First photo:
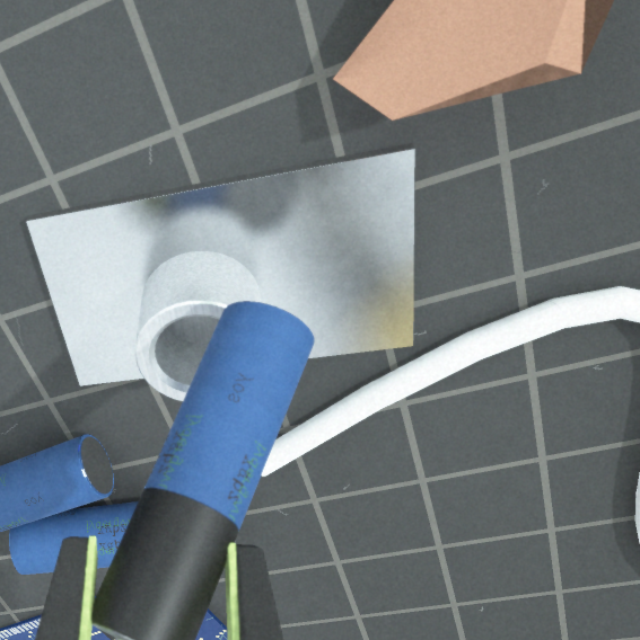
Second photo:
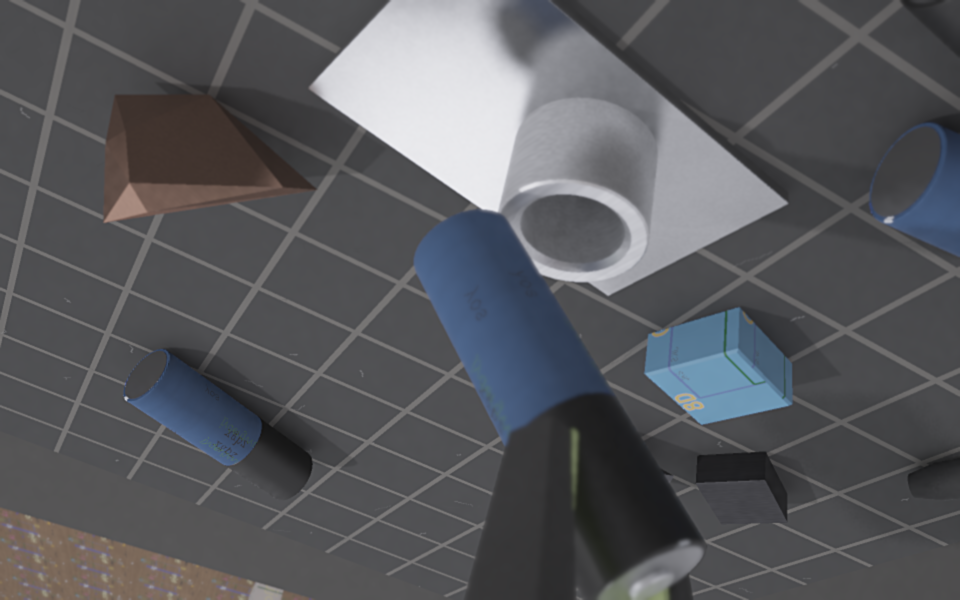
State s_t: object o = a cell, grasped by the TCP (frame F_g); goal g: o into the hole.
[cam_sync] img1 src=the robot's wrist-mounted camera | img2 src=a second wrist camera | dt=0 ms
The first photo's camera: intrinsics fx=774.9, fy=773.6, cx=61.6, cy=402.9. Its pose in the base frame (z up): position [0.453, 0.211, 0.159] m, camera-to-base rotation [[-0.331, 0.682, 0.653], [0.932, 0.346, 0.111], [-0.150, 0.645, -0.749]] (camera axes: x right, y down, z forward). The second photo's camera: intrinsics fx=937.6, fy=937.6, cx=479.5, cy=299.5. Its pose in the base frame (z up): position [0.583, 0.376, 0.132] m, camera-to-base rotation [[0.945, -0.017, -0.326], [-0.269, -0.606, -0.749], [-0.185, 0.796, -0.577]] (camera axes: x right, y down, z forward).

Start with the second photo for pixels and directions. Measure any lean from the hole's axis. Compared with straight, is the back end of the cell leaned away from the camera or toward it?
Toward the camera
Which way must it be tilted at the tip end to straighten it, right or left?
right
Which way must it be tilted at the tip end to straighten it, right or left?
right
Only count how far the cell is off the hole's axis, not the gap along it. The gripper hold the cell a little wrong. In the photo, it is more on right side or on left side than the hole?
Left side
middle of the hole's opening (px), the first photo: (198, 355)
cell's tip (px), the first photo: (268, 326)
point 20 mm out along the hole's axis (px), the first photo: (196, 417)
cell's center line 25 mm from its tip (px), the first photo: (220, 439)
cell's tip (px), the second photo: (462, 246)
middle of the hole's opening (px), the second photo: (571, 235)
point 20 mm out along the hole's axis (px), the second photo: (555, 326)
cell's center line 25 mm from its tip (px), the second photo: (523, 355)
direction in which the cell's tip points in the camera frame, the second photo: [-0.40, -0.73, 0.56]
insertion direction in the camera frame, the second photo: [0.18, -0.80, 0.58]
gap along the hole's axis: 7.4 mm
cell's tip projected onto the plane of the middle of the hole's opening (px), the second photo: (470, 214)
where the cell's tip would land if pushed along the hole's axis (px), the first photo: (266, 305)
